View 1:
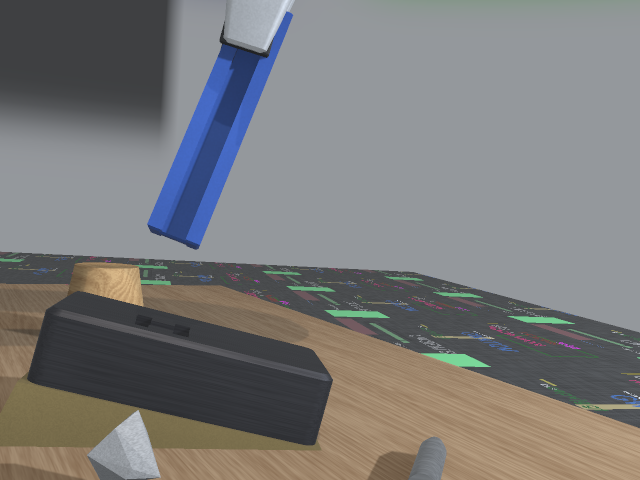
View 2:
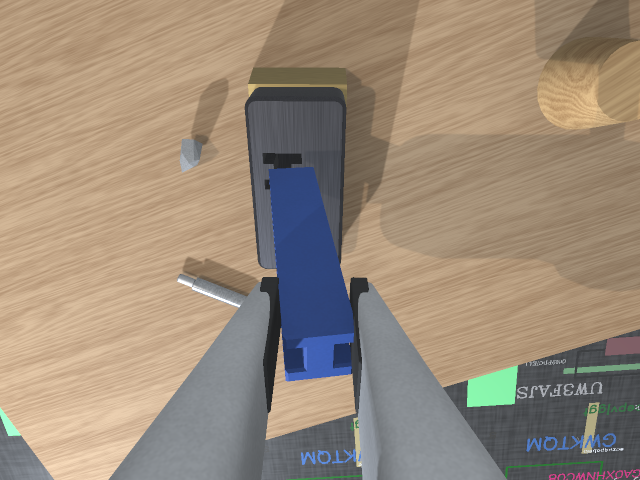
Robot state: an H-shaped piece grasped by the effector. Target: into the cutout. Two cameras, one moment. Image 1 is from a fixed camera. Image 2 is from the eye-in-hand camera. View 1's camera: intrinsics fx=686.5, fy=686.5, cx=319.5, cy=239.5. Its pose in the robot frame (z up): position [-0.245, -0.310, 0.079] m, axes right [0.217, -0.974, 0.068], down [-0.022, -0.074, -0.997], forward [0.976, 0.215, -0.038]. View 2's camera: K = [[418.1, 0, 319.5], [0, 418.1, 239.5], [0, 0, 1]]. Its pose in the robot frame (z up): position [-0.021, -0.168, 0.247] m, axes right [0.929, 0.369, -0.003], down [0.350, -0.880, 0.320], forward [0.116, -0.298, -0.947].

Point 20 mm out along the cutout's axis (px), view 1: (177, 269)
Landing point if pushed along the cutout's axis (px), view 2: (295, 163)
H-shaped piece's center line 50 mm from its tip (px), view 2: (303, 259)
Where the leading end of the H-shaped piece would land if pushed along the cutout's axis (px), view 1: (150, 319)
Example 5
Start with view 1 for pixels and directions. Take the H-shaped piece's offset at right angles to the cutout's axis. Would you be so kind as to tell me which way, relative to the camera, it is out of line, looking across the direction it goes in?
Away from the camera
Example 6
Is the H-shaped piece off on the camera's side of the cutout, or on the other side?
the other side
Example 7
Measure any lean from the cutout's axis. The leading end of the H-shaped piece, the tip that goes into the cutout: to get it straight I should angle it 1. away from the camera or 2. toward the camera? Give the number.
1
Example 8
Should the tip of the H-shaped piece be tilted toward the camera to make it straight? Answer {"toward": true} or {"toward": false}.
{"toward": false}
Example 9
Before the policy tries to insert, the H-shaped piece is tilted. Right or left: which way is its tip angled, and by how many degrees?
Left, 6.8 degrees
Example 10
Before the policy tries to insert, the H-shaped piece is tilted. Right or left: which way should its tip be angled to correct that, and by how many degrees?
Right, 6.8 degrees
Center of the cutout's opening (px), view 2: (282, 171)
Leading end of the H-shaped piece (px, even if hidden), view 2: (291, 186)
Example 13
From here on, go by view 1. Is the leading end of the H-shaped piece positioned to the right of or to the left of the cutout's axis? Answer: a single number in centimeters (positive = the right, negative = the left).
-0.4
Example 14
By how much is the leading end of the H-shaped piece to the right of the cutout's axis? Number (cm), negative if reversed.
-0.4
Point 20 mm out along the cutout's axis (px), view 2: (279, 187)
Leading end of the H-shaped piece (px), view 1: (173, 239)
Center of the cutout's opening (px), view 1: (162, 325)
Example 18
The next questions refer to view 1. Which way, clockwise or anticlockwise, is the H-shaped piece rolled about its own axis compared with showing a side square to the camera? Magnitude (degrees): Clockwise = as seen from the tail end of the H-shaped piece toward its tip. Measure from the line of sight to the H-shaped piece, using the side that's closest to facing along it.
Clockwise, 2.5°
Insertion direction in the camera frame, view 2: [0.00, -0.51, 0.86]
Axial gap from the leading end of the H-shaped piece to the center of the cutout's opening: 2.9 cm
